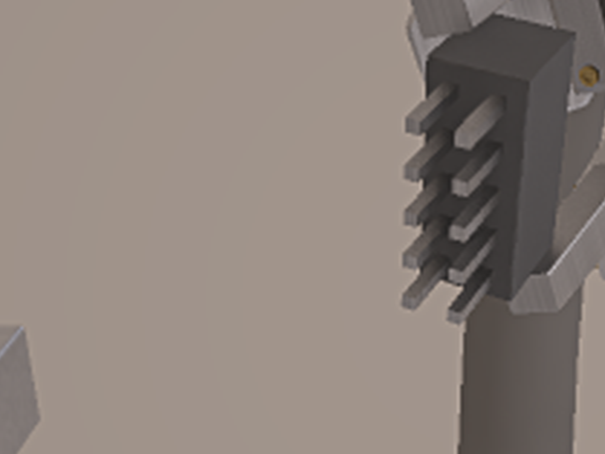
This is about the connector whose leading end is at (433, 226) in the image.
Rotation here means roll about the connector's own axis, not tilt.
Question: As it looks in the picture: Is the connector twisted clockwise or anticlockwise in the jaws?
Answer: Clockwise
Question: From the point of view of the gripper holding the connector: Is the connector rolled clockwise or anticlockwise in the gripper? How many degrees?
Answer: Anticlockwise, 22°
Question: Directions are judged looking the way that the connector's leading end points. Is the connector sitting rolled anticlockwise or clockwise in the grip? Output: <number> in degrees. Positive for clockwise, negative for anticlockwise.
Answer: -22
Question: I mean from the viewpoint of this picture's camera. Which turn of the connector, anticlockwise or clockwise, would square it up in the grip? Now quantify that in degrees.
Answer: Anticlockwise, 22°
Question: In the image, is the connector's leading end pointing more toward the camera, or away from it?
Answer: Toward
